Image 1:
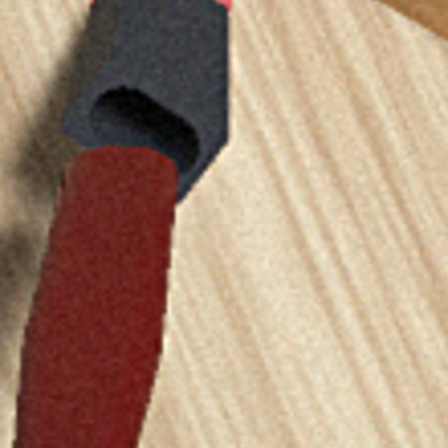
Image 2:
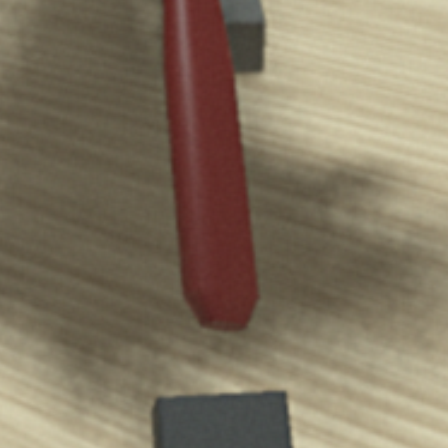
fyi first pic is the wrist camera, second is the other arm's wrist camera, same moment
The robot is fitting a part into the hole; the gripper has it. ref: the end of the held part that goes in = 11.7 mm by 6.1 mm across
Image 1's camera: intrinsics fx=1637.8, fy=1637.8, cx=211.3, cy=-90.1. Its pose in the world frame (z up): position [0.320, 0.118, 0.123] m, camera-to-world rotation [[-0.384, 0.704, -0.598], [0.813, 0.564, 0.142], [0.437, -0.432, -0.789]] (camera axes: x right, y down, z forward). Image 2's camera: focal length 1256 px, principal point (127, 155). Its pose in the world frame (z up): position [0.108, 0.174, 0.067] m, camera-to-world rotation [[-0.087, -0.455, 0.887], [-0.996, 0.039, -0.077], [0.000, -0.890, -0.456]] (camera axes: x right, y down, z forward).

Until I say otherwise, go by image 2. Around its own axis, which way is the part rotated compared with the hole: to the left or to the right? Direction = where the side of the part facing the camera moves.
Right
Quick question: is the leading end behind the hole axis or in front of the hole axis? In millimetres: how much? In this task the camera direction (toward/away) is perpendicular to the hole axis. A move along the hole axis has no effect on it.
0.6 mm behind
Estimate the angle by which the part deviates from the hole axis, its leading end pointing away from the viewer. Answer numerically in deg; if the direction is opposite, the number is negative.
-1
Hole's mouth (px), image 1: (144, 132)
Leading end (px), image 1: (123, 161)
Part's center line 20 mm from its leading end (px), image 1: (108, 251)
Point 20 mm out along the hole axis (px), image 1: (135, 211)
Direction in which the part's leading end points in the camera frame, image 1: [0.02, -0.27, 0.96]
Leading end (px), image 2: (224, 326)
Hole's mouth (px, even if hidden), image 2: (217, 401)
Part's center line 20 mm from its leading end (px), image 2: (210, 184)
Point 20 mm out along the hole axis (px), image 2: (203, 251)
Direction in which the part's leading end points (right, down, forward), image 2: [0.07, 0.92, -0.39]
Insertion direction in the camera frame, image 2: [0.07, 0.92, -0.38]
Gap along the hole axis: 9.8 mm
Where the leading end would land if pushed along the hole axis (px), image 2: (231, 401)
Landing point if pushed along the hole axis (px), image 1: (129, 126)
